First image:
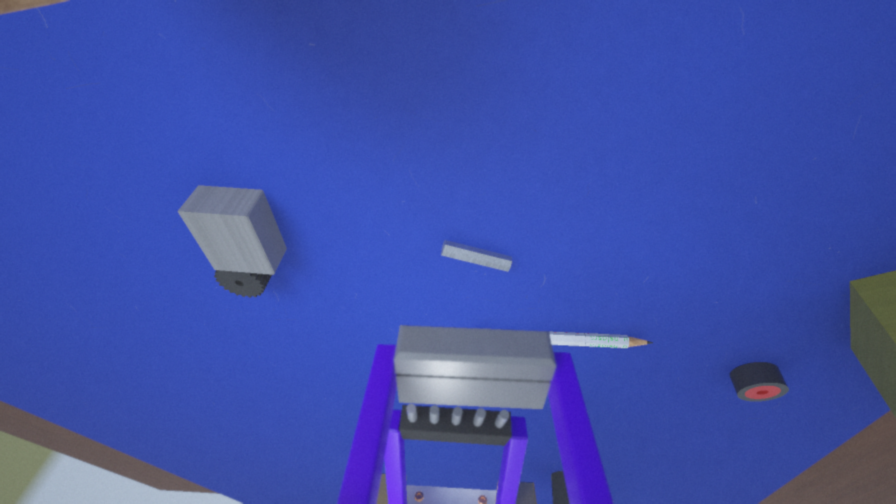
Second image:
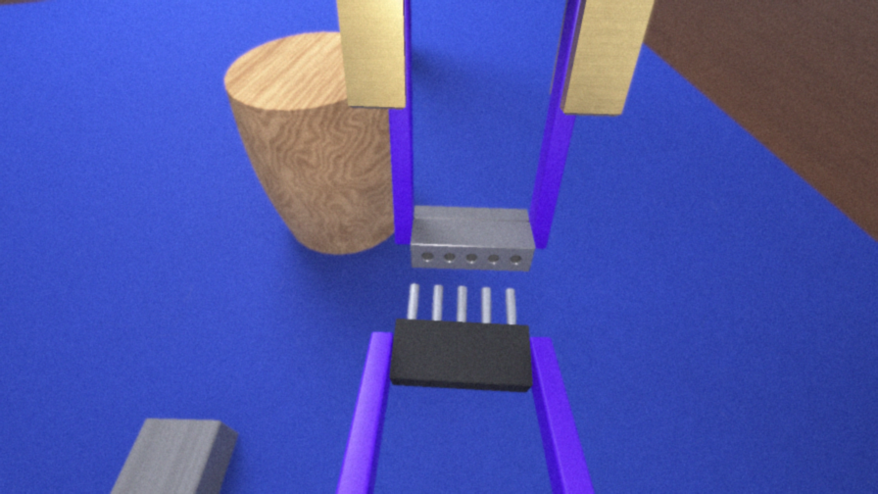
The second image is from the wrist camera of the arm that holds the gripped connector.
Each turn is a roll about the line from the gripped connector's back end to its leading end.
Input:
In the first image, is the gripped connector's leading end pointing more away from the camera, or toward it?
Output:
toward
